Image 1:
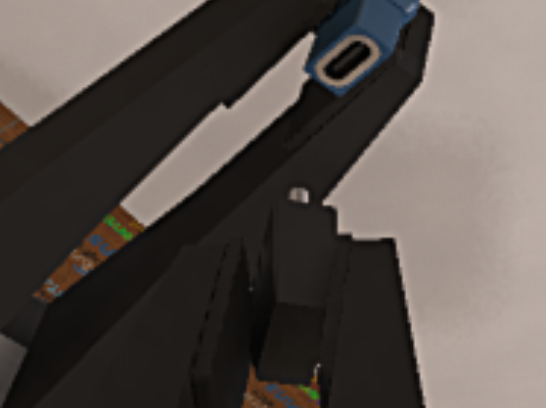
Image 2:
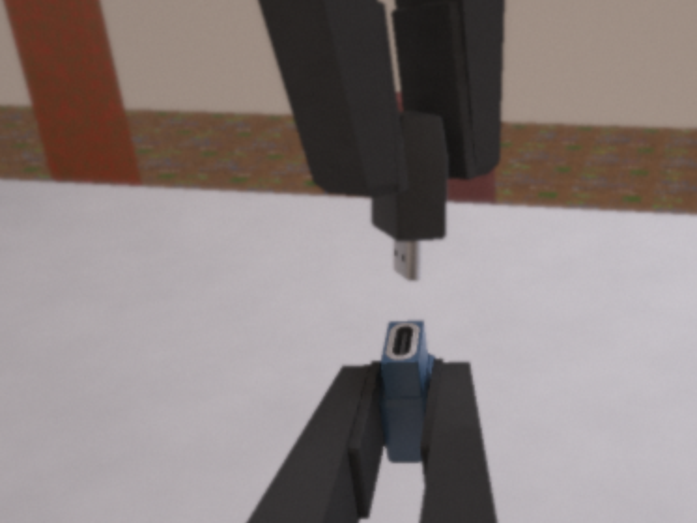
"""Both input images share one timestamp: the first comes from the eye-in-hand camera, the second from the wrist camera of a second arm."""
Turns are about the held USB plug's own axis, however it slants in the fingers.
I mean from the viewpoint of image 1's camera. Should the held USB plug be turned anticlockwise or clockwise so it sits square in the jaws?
Anticlockwise

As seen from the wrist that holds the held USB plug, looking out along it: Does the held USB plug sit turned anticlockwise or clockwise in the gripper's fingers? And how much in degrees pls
18° clockwise
